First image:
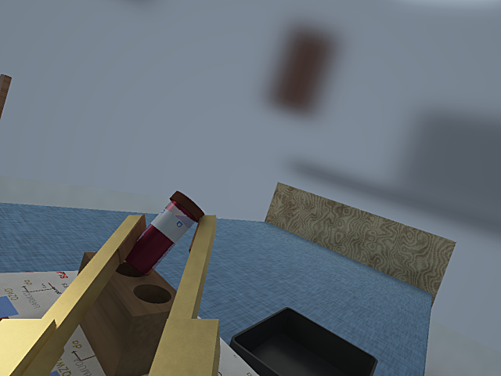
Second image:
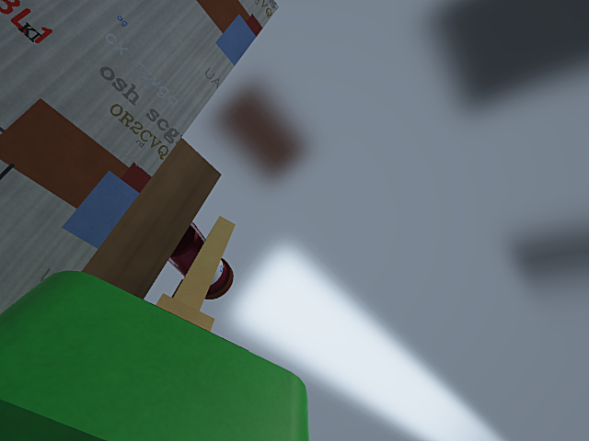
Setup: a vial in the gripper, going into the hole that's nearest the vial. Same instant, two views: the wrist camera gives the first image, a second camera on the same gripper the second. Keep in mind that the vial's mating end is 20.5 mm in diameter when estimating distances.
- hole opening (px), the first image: (130, 269)
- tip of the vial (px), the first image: (134, 266)
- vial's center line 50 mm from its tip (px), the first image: (189, 204)
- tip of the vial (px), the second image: (176, 236)
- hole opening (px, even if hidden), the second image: (173, 220)
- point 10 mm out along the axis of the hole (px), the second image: (189, 232)
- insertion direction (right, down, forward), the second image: [-0.59, -0.59, -0.56]
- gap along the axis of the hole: 4.8 mm
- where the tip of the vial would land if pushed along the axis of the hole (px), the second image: (168, 230)
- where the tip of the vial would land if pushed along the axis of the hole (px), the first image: (131, 273)
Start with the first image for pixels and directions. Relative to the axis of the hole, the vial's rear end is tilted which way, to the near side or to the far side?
far side
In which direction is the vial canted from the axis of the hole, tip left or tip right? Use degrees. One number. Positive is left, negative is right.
26
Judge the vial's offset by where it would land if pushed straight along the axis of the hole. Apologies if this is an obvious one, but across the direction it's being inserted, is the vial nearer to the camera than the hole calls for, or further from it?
nearer
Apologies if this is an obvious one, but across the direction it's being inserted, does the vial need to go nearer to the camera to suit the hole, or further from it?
further
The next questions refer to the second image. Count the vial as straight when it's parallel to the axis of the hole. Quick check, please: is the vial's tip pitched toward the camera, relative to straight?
Yes
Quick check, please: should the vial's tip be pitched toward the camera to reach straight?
No
